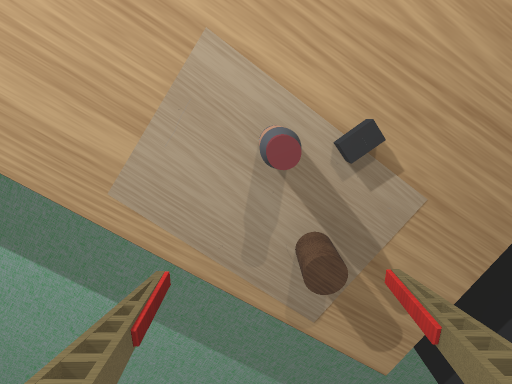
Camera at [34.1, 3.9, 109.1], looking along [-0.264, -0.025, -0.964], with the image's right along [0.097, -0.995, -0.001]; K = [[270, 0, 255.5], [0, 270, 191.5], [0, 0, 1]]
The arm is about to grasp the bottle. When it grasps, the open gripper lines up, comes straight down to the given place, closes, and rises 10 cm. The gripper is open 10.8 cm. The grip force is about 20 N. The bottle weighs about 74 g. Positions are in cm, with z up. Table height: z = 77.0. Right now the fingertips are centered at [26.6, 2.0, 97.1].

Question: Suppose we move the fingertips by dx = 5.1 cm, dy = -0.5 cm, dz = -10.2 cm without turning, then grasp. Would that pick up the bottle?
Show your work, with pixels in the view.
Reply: Open fingertips: [216, 152] and [348, 151]
Their height above the table: 10.0 cm
Way in: clear.
The fingers overlap it by 0.4 cm from their tips.
Width at the pads: 2.7 cm
Once gripped, the pads press on it head-on.
Weight: about 74 g
Center of mass: [278, 145], 0.0 cm horizontally from the middle of where it's gripped
The pads can hold that.
Answer: Yes.

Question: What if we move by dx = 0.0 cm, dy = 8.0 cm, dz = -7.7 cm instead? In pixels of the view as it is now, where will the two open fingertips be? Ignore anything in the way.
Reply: [96, 211] and [236, 210]

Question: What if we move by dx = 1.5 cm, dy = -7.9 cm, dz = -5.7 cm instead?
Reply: [308, 222] and [463, 220]

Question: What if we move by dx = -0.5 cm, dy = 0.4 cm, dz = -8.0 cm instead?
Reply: [196, 225] and [332, 224]

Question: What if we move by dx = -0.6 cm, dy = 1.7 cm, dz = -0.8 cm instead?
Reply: [143, 275] and [344, 273]

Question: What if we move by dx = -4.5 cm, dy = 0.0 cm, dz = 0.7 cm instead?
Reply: [164, 360] and [372, 359]

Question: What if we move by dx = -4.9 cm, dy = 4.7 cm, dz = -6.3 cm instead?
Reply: [133, 280] and [273, 279]
